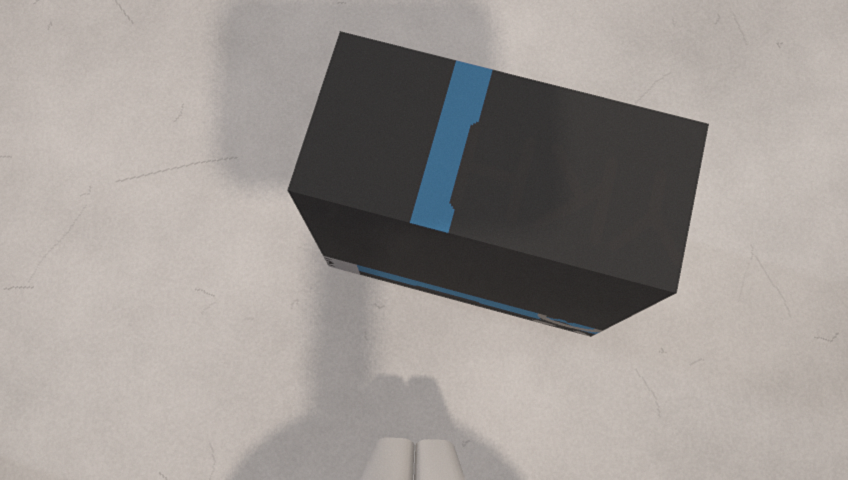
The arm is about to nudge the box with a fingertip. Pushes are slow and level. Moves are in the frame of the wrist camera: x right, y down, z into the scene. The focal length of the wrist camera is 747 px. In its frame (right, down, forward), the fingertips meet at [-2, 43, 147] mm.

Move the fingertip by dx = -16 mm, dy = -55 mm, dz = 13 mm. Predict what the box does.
It slides, and turns clockwise by about 25° (seen from above).

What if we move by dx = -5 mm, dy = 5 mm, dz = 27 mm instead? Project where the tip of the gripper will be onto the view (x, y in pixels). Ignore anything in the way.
[395, 446]

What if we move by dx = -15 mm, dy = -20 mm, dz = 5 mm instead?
[341, 353]
